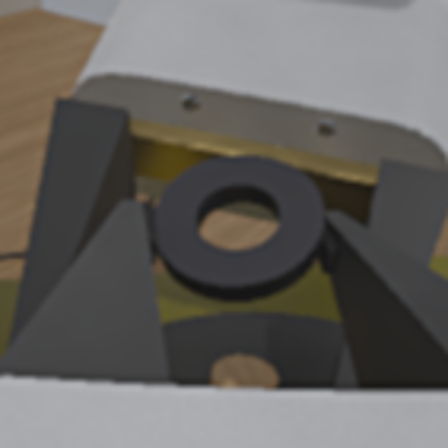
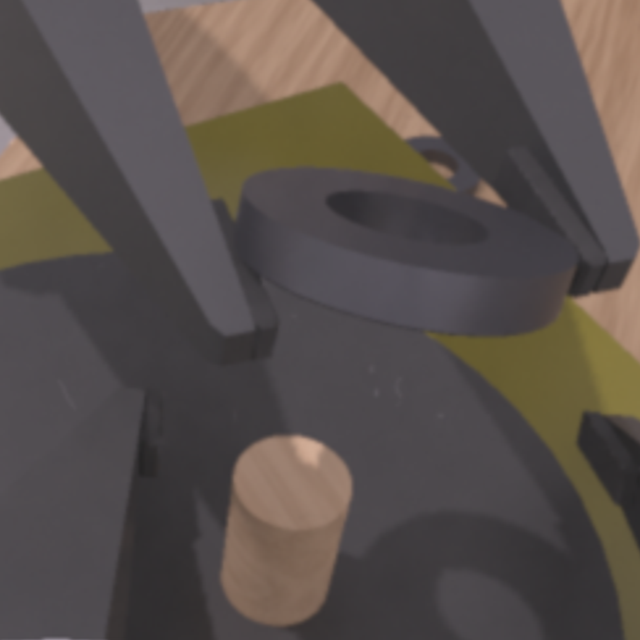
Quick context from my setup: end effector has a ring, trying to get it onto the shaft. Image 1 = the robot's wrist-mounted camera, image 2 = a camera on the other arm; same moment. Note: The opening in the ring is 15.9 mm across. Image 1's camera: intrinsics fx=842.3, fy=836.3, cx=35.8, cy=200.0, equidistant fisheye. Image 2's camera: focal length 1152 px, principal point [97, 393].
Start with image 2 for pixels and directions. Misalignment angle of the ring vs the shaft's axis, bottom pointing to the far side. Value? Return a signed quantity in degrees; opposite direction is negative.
-24
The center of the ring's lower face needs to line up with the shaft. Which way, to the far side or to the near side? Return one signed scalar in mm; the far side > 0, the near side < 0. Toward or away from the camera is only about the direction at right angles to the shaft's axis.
-2
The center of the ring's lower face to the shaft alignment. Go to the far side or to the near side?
Near side
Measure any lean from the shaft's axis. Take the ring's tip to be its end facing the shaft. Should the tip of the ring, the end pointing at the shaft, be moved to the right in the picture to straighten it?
Yes
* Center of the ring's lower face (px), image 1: [240, 234]
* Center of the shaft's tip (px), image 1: [245, 376]
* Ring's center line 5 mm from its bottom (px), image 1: [238, 217]
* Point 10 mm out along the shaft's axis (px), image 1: [252, 338]
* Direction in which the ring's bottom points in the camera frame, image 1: [0.26, 0.66, 0.70]
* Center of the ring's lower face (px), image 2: [391, 271]
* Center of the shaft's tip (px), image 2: [292, 481]
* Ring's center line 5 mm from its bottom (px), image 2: [404, 222]
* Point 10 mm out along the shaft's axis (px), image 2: [302, 428]
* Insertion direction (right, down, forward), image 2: [0.01, 0.66, 0.75]
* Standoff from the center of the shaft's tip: 34 mm
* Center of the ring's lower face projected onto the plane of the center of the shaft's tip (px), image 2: [341, 478]
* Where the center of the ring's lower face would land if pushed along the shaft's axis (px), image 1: [217, 371]
